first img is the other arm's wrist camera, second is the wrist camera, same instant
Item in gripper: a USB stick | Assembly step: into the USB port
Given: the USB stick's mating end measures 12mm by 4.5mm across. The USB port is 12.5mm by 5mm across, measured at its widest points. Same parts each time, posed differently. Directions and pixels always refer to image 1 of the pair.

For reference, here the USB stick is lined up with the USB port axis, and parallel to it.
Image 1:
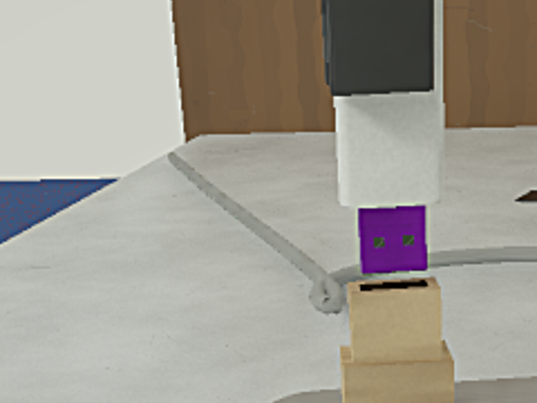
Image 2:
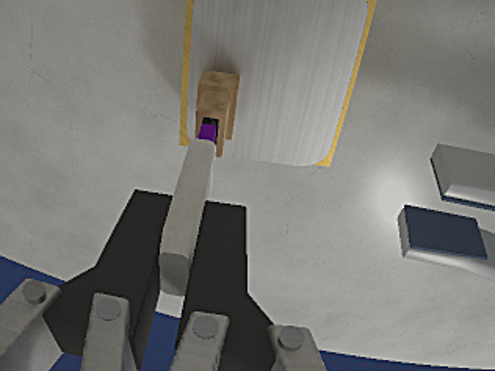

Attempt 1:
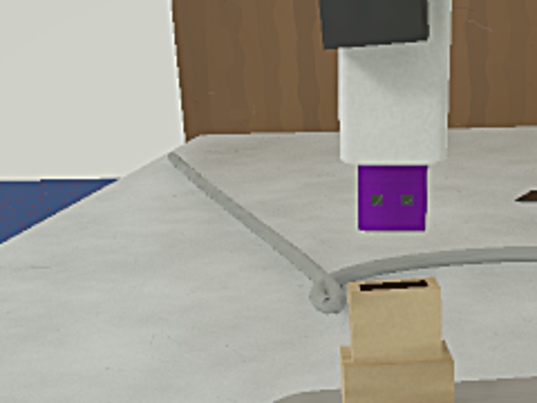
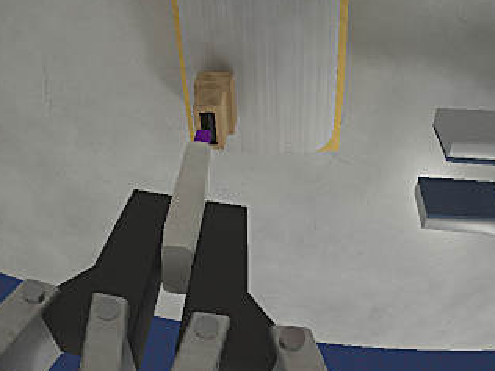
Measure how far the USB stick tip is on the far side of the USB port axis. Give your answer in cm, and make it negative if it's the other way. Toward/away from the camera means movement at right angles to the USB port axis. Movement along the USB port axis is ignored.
0.0
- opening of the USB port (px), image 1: (393, 285)

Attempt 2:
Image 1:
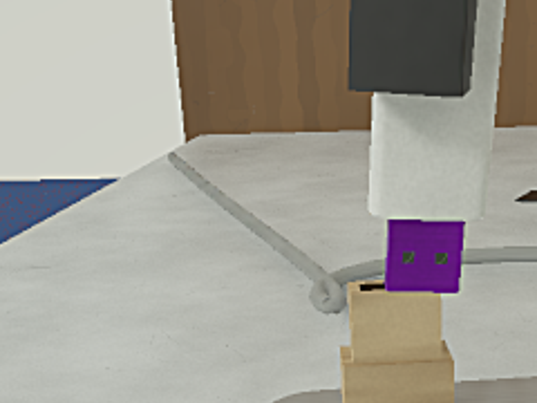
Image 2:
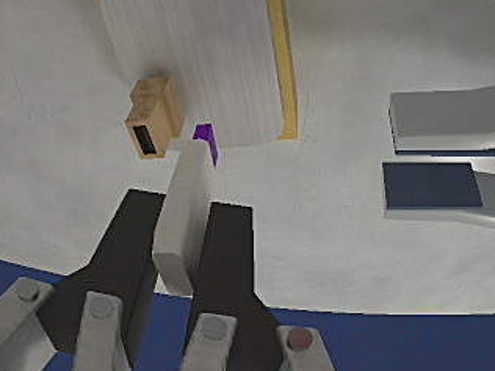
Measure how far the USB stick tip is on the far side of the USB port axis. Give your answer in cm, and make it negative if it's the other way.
-2.3
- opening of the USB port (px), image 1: (393, 285)

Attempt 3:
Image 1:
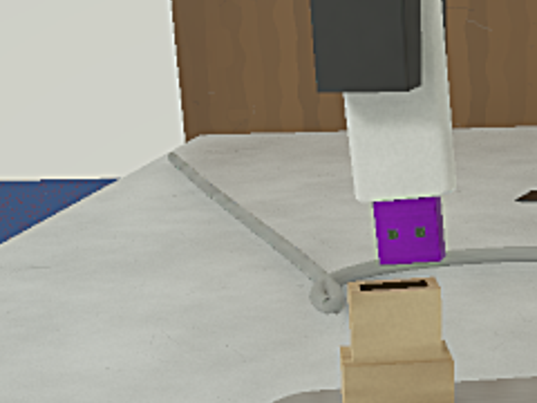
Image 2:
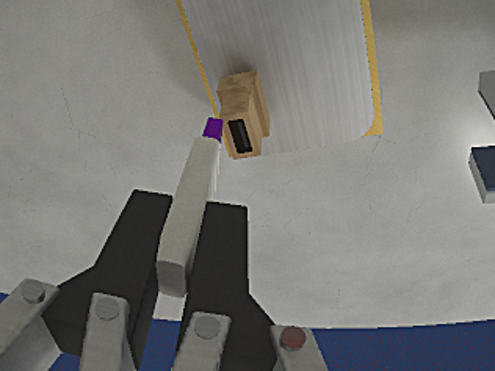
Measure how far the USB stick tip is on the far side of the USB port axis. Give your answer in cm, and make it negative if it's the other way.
0.7
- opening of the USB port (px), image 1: (393, 285)

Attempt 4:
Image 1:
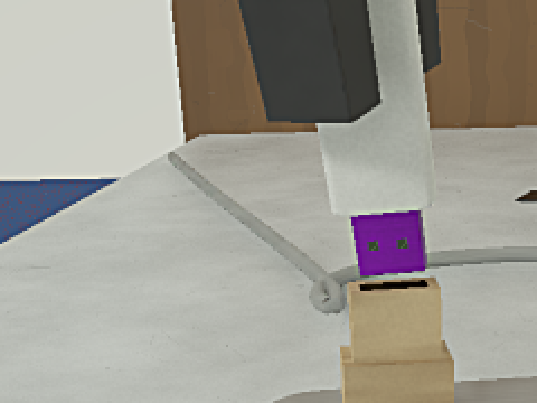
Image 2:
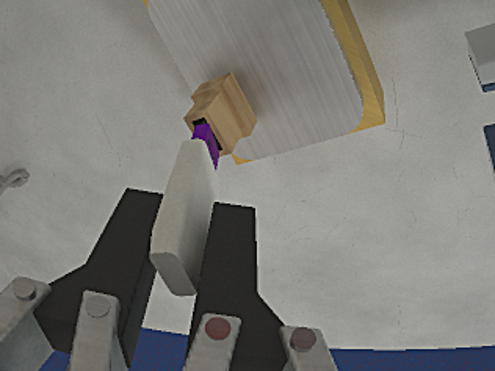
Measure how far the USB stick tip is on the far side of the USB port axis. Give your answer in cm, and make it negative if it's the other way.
-0.2
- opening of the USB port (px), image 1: (393, 285)
